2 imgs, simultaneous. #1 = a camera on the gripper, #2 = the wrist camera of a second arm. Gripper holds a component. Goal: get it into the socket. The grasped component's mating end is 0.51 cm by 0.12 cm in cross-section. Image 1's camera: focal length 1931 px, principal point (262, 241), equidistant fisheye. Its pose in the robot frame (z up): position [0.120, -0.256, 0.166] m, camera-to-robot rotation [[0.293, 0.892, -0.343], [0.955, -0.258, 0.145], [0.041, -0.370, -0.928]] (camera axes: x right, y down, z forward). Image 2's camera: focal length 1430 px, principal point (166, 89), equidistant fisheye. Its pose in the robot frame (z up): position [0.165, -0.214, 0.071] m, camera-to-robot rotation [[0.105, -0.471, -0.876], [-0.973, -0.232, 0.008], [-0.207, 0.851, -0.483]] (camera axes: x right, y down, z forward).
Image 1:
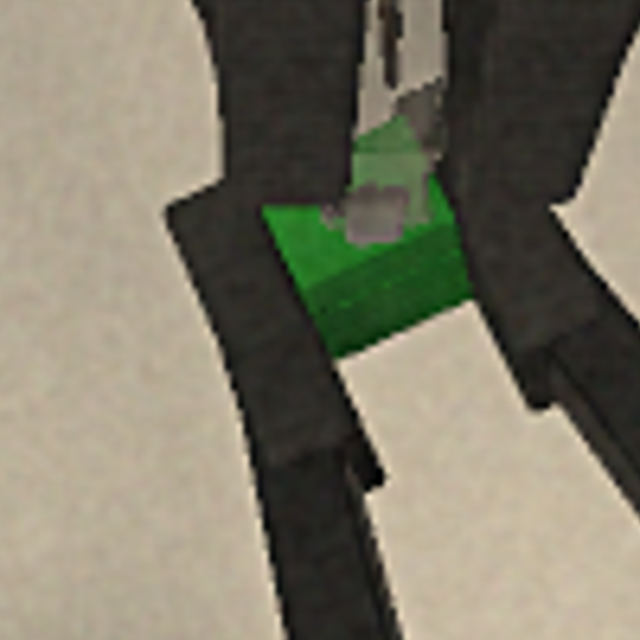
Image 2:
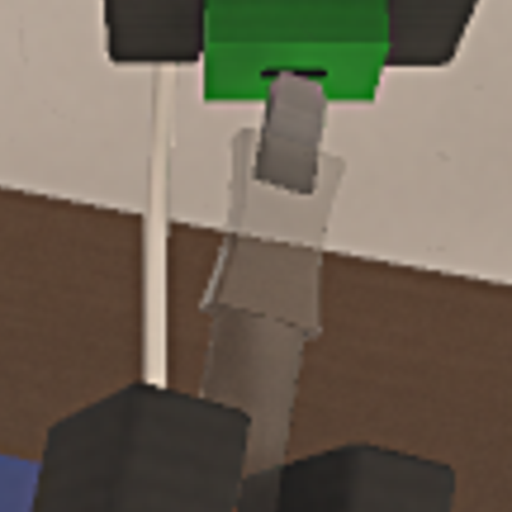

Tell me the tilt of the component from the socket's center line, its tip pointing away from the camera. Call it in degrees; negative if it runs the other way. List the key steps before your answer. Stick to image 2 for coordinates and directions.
If it were straight, the component would be seen about 63° from end-on
It's seen about 62° from end-on
Its back end leans 63 - 62 = 1° toward the camera, so its tip points away from the camera
Final answer: 1

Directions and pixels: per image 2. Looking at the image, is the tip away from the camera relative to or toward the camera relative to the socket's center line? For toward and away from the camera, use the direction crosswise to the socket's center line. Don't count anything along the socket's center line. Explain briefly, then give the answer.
Image 2: tip at (300, 79), socket at (294, 74)
Image 1: tip at (372, 239), socket at (351, 201)
Let g be the gap along the axis, d the offset away from image 2's camera, and s the offset to the right in image 2
s ≈ 0.5 mm
In image 2 it looks 0.5 mm out along the axis: 0.89 g + 0.45 d = 0.5
In image 1 it looks -3.7 mm out along the axis: 0.38 g + 0.91 d - 0.18 s = -3.7
Solving: g = 3.3 mm, d = -5.3 mm
Final answer: Toward

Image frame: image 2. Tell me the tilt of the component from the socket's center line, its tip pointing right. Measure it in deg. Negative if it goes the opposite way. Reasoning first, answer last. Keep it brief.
Tip at (300, 79)
20 mm back along its center line: (262, 311)
If it were straight, that would be at (310, 316)
The difference has a component of 48.0 px left
At about 13.31 px/mm, that's 48.0 / 13.31 = 3.6 mm
Its back end leans asin(3.6 / 20) = 10° that way, so its tip points right
Final answer: 10
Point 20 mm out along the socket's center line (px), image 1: (319, 112)
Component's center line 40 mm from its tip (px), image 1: (404, 5)
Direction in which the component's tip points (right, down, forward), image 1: [0.00, 0.39, 0.92]
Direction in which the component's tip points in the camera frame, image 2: [0.18, -0.87, 0.45]
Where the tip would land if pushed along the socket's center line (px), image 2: (298, 44)
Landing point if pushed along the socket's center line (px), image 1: (376, 252)
